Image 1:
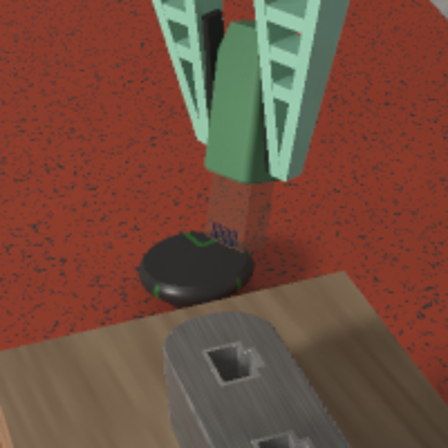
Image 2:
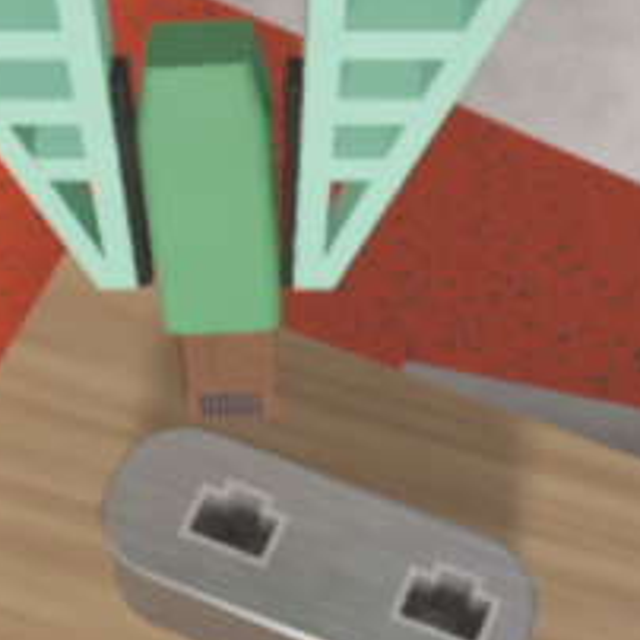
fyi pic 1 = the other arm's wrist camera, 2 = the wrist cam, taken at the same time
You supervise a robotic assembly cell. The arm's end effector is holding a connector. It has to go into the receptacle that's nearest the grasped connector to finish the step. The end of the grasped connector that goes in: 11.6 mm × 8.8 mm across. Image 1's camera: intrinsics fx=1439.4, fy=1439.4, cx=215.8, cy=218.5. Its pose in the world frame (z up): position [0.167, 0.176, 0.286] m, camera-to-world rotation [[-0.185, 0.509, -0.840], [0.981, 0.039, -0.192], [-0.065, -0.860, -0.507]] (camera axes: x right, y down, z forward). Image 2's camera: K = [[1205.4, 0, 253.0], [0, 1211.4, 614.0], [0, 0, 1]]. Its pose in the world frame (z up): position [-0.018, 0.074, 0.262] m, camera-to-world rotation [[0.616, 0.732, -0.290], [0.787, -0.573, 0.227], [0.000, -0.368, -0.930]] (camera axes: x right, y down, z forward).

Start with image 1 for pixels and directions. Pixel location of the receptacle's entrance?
(230, 363)

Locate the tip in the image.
(234, 243)

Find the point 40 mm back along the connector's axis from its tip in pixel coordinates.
(258, 54)

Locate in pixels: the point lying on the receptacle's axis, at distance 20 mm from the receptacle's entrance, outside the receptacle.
(224, 286)

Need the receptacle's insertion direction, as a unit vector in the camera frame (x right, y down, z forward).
[0.07, 0.86, 0.51]

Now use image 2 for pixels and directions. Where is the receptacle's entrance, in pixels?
(233, 525)

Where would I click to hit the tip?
(232, 400)

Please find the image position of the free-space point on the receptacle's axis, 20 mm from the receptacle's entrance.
(231, 460)

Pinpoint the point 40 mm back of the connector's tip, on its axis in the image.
(203, 101)

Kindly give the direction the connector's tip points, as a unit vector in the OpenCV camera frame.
[0.06, 0.62, 0.78]

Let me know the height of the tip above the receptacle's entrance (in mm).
29.5 mm

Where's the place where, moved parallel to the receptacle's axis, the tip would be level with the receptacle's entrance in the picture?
(235, 505)

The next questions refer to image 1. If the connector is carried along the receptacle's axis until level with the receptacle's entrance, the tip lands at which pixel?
(242, 357)

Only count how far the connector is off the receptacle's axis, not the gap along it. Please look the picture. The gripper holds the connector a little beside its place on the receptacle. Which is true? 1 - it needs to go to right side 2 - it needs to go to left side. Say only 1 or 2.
2

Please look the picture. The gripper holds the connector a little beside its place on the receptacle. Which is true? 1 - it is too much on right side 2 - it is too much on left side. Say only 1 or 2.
1

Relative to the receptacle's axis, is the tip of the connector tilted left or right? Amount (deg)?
left, 11°

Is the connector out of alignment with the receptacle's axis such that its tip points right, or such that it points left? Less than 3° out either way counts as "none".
left

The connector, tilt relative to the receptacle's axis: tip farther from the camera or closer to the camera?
closer

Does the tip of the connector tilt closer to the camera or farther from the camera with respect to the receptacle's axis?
closer

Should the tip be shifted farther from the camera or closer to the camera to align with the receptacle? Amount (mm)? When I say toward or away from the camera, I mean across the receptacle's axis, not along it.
closer, 1.9 mm

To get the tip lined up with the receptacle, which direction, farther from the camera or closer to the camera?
closer

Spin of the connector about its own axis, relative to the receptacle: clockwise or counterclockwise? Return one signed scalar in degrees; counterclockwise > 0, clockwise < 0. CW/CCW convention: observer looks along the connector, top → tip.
23

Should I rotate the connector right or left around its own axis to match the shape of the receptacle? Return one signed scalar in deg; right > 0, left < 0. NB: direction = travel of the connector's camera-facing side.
-23
